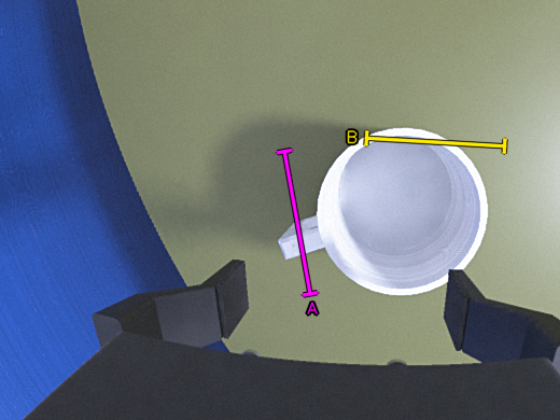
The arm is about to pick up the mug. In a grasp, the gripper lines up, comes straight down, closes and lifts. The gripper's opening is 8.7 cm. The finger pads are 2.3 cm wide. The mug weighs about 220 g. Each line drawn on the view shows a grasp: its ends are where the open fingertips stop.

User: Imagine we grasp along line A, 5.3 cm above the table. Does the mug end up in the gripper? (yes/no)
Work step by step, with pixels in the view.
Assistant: Open fingertips: [284, 151] and [310, 293]
Way in: clear.
The fingers overlap it by 1.1 cm from their tips.
Width at the pads: 1.3 cm
Once gripped, the pads press on it head-on.
Weight: about 220 g
Center of mass: [389, 203], 5.7 cm horizontally from the middle of where it's gripped
The pads can hold that.
Answer: yes
